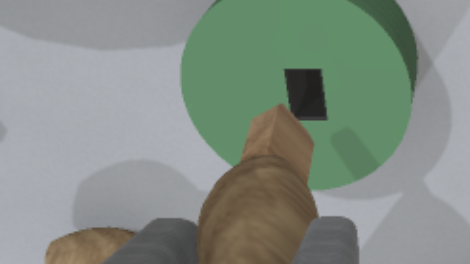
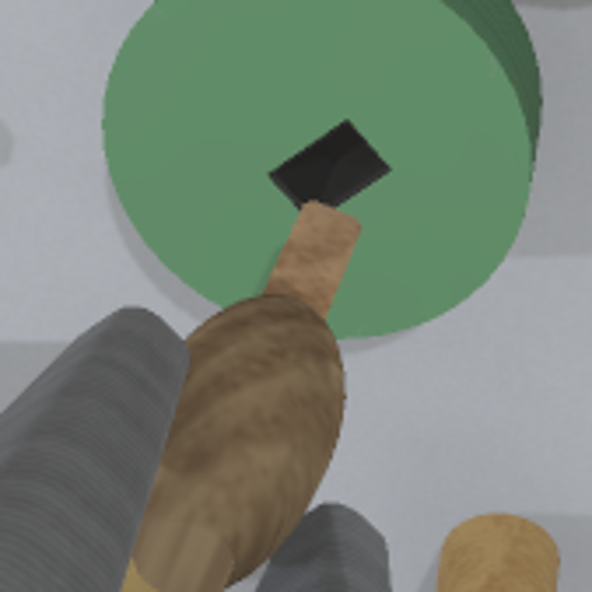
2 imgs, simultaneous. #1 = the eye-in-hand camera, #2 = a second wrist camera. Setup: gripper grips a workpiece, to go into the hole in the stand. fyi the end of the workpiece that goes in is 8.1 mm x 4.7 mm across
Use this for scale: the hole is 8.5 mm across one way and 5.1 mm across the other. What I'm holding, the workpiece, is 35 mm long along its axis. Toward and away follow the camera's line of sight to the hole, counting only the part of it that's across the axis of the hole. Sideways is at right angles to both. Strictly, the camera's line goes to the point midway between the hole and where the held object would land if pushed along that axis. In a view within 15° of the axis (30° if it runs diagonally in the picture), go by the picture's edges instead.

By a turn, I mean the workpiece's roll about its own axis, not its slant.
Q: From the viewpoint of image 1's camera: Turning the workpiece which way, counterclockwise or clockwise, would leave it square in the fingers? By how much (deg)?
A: 29° clockwise
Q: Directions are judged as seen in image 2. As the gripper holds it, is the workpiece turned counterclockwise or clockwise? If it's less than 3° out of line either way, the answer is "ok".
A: Counterclockwise
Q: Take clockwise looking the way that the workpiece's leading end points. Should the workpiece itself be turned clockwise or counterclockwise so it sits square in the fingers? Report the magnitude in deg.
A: 29° clockwise
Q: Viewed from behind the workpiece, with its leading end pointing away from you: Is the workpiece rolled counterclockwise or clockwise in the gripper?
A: Counterclockwise
